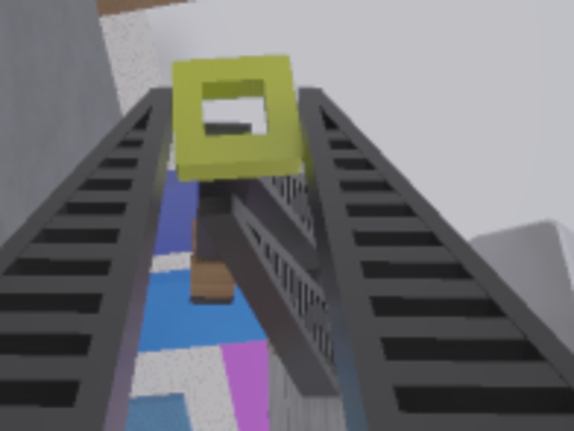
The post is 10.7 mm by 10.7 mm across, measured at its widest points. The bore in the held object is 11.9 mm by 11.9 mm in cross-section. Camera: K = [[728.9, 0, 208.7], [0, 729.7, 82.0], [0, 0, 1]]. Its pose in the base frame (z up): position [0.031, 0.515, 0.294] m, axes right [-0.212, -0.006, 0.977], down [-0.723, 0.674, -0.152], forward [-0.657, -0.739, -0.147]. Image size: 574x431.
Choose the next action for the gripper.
Swing the held object's back end 3.6° right and 2.4° toward the camera, pivoting on its leading end. Roll it 4.2° clockwise, as seen from its back end. Shift the held object 0.1 cm left and 0.1 cm toward the camera. Then slide it straight on.
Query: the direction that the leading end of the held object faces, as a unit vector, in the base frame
[-0.96, -0.23, -0.18]
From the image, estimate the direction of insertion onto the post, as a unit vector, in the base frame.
[-0.93, -0.27, -0.23]
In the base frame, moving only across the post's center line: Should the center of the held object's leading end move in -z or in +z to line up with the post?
-z
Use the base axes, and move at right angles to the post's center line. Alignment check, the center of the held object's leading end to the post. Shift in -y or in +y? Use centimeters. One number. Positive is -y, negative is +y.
0.0
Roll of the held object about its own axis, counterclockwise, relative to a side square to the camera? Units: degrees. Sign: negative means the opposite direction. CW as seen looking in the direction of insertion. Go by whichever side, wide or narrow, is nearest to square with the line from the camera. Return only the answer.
4.2
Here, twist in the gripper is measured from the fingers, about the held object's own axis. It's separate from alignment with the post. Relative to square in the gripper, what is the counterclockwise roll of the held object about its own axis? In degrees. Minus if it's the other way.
4.2
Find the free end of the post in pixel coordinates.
(225, 142)
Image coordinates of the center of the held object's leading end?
(234, 125)
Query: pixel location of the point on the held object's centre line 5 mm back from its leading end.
(234, 111)
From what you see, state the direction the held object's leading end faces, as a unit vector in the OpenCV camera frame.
[0.03, 0.57, 0.82]
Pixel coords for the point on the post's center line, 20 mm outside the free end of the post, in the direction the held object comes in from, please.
(231, 91)
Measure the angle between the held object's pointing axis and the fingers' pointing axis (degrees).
57.6
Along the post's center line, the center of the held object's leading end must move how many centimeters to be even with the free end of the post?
0.7 cm
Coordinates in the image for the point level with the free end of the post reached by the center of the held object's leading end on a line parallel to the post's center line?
(232, 141)
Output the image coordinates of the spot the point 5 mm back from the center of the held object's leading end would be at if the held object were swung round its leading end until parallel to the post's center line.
(236, 112)
